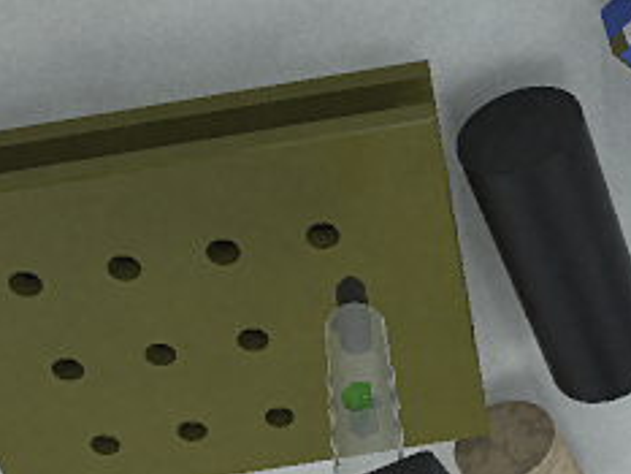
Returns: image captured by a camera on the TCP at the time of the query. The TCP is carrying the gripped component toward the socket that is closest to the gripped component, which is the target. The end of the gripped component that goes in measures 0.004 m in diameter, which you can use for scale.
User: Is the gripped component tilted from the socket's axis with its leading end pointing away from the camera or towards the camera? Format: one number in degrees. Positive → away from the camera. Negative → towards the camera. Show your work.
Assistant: If it were straight, the gripped component would be seen about 42° from end-on
It's seen about 34° from end-on
Its tail end leans 42 - 34 = 8° towards the camera, so its leading end points away from the camera
=> 8
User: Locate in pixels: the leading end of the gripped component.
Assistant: (350, 284)
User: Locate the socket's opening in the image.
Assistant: (322, 236)
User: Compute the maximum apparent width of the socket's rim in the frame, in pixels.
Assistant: 34 px
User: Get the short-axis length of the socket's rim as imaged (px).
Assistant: 26 px
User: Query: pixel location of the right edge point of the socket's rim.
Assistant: (339, 235)
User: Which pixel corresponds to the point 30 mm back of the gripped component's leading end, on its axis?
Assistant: (366, 429)
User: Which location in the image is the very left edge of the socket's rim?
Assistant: (305, 236)
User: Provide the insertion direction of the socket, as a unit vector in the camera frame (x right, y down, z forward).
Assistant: [-0.10, -0.75, 0.66]
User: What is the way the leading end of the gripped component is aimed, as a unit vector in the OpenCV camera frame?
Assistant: [-0.13, -0.65, 0.75]
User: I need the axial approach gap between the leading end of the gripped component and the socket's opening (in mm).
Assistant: 10.2 mm
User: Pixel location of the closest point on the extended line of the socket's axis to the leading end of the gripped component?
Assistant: (325, 286)
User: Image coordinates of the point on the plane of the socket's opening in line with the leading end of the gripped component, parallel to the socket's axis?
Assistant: (347, 234)
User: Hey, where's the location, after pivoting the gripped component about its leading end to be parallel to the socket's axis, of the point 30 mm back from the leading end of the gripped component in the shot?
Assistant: (361, 454)
